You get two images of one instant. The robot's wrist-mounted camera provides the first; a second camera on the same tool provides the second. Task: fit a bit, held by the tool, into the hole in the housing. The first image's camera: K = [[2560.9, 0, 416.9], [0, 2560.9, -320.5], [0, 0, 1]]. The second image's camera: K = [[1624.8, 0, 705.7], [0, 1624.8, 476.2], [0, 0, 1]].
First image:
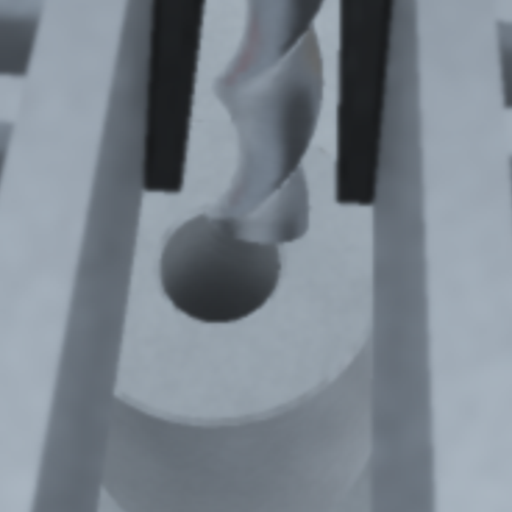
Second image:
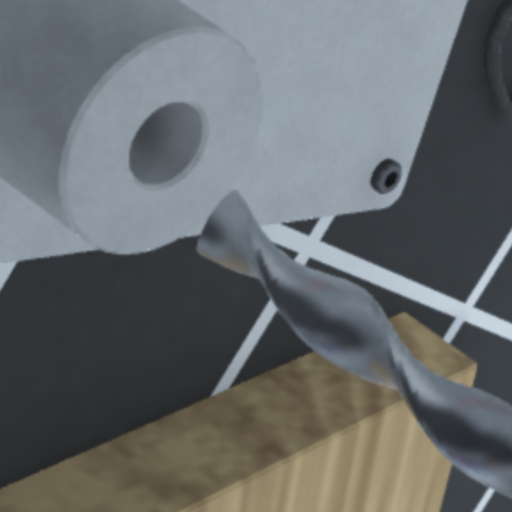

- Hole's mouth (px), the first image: (219, 263)
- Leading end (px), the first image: (256, 220)
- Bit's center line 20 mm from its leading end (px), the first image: (268, 68)
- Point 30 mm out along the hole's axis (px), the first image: (202, 43)
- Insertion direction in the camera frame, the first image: [-0.03, 0.61, 0.79]
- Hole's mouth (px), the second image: (169, 145)
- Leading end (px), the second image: (218, 222)
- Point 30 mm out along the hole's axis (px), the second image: (414, 319)
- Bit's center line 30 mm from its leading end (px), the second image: (464, 421)
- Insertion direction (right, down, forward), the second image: [-0.78, -0.54, 0.30]
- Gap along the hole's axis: 9 mm
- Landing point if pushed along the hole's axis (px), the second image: (150, 172)
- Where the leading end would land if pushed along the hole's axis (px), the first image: (259, 278)

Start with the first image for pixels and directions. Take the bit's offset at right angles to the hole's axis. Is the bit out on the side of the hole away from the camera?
No

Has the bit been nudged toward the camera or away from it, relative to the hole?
Toward it

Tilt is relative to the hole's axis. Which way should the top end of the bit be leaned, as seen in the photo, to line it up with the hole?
Left

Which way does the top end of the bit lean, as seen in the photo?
Right

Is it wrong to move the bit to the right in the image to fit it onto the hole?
Yes

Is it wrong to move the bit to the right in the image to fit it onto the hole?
Yes

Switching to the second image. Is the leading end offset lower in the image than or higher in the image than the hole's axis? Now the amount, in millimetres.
Lower, 3 mm

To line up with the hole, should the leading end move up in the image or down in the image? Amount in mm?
Up, 3 mm
